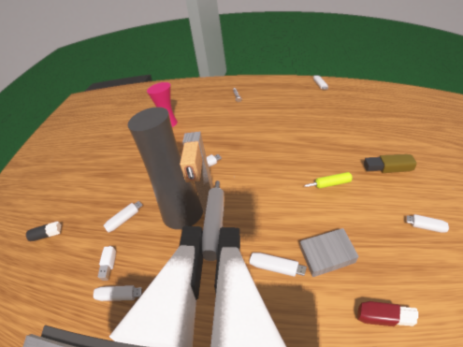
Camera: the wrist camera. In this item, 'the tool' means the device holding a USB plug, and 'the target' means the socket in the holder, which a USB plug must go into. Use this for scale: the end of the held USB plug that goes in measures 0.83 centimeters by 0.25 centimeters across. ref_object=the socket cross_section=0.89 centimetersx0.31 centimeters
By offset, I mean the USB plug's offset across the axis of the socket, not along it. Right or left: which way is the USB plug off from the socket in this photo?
It's off to the right.
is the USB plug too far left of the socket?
no
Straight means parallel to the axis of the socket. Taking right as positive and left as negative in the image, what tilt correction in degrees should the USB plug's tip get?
-3°
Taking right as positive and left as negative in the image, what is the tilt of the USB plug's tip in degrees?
3°
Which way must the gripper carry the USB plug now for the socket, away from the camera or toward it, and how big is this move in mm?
Toward the camera, 7.2 mm.
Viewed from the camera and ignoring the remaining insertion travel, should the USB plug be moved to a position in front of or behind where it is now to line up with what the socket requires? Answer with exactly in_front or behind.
in_front
